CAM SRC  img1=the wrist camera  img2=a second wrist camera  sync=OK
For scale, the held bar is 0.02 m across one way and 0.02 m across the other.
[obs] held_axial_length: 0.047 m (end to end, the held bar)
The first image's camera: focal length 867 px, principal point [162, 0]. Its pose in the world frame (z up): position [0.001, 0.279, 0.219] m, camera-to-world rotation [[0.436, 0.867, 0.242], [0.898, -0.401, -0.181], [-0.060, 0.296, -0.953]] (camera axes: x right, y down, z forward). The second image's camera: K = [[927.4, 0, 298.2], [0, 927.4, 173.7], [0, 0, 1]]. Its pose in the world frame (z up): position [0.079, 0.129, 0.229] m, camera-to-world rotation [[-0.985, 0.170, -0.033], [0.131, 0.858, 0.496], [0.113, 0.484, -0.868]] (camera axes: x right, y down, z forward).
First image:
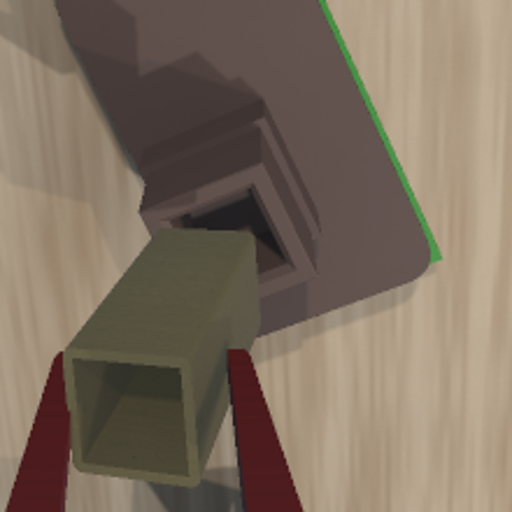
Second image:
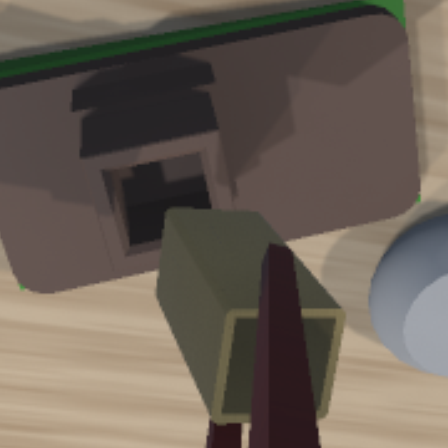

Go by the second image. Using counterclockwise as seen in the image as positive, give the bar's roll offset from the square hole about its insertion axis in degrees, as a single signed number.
-20

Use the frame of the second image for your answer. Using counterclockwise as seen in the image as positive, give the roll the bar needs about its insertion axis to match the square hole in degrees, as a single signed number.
20

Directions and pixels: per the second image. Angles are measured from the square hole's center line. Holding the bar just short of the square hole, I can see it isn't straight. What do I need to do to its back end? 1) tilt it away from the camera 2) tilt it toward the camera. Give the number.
1

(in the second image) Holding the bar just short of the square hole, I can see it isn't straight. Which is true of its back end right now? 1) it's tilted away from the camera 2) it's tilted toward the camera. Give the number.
2

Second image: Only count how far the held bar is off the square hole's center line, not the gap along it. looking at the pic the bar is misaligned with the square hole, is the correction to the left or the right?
to the left

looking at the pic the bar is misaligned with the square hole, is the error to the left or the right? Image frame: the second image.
to the right

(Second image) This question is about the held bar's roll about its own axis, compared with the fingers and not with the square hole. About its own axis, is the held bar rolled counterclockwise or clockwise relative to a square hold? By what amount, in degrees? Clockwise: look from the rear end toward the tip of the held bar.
4° counterclockwise

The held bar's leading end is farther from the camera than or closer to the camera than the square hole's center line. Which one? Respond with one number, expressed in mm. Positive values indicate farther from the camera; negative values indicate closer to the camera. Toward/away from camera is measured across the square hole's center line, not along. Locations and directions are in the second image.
-1

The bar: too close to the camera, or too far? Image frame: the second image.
Too close

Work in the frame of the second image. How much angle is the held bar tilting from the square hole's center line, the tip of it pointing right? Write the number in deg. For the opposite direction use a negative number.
-9

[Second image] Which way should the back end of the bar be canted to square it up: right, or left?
It should be canted left.
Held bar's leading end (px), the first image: [207, 278]
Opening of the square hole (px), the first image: [228, 245]
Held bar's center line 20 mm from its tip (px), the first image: [179, 328]
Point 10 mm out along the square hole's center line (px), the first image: [227, 268]
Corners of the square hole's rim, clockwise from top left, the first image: [168, 223], [250, 191], [287, 267], [206, 297]
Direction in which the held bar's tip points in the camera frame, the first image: [0.30, -0.13, 0.95]
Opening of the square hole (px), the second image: [164, 203]
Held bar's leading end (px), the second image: [208, 255]
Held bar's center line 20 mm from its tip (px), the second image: [234, 296]
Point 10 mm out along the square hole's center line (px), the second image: [167, 226]
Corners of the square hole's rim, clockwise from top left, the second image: [109, 174], [200, 154], [216, 230], [130, 249]
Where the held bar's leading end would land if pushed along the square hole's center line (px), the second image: [197, 195]
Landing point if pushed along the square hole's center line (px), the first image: [212, 217]

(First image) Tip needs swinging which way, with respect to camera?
Toward the camera.

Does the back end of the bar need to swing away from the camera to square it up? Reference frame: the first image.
Yes
